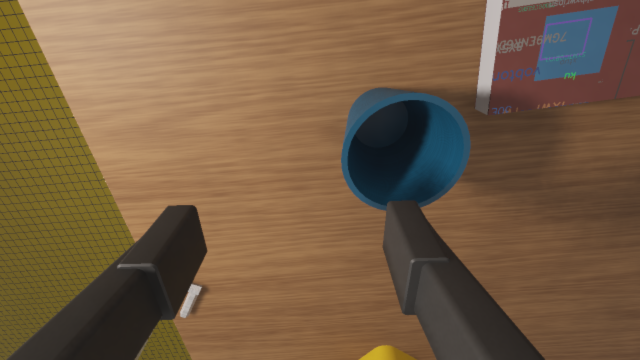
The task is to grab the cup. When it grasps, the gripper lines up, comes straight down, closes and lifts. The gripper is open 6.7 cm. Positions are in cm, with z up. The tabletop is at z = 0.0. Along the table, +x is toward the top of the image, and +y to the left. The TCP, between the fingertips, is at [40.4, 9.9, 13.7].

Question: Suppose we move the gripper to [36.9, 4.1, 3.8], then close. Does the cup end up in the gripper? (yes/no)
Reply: no

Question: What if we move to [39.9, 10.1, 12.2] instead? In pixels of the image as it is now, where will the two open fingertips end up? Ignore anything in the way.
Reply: [213, 217] and [372, 214]

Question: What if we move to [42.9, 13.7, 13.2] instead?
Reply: [84, 161] and [280, 157]

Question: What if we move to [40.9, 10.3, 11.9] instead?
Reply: [206, 193] and [368, 189]

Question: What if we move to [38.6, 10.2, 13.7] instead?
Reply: [204, 265] and [373, 261]
